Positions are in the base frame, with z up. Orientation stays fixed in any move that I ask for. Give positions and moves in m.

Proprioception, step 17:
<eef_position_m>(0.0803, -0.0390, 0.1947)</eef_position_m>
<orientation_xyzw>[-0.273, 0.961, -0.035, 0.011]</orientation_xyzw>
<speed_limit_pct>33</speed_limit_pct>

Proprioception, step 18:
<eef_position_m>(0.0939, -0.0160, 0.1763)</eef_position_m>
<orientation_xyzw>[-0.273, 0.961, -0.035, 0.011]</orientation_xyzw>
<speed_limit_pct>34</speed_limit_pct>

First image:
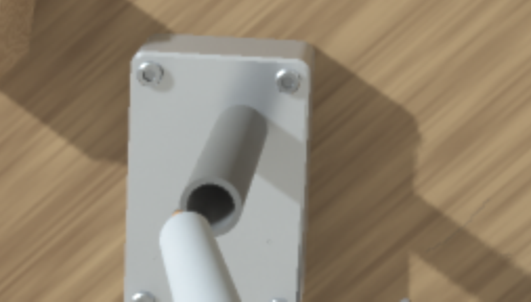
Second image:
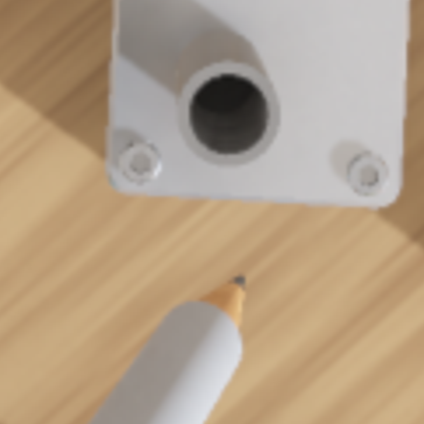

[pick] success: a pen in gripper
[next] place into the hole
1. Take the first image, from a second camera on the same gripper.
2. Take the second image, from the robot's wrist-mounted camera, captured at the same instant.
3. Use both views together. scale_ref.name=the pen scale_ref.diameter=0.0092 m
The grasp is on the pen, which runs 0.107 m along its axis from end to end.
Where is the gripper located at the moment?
(0.0939, -0.0160, 0.1763)

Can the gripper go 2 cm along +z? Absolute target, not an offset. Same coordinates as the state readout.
(0.0939, -0.0160, 0.1963)
